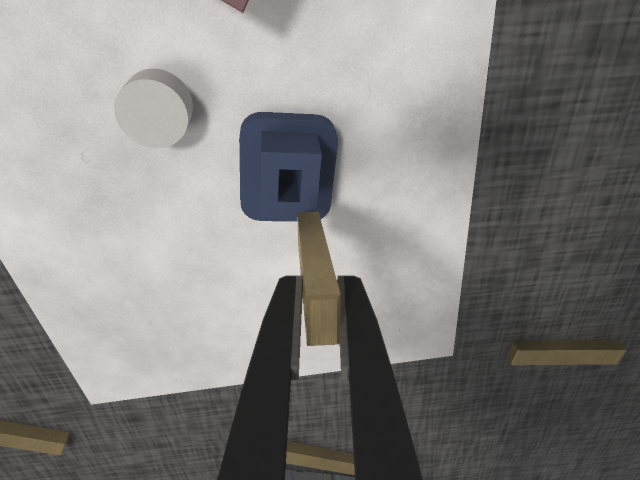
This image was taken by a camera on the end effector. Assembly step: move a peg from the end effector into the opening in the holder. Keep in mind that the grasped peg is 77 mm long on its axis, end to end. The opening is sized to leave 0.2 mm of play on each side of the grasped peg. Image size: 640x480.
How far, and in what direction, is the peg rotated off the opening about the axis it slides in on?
4 degrees counterclockwise
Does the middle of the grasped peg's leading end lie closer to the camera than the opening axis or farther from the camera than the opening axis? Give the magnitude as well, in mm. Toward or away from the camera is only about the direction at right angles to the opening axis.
farther, 15.0 mm
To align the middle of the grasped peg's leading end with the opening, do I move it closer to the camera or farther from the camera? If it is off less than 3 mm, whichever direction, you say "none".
closer
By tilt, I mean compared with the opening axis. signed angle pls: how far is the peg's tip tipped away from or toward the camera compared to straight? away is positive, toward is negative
+16°
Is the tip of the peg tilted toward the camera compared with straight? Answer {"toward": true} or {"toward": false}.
{"toward": false}
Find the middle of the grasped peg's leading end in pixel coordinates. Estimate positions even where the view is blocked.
(308, 228)
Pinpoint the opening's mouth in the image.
(289, 186)
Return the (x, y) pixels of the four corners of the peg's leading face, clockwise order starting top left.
(299, 213), (316, 213), (316, 242), (300, 242)
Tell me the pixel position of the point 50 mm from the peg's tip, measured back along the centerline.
(316, 277)
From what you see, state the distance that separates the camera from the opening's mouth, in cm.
18.7 cm
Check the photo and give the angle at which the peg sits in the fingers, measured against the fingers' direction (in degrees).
17°
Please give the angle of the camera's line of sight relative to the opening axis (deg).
28°
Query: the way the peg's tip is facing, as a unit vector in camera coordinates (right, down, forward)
[-0.07, -0.33, 0.94]
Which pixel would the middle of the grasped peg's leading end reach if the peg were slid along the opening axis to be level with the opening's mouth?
(306, 216)
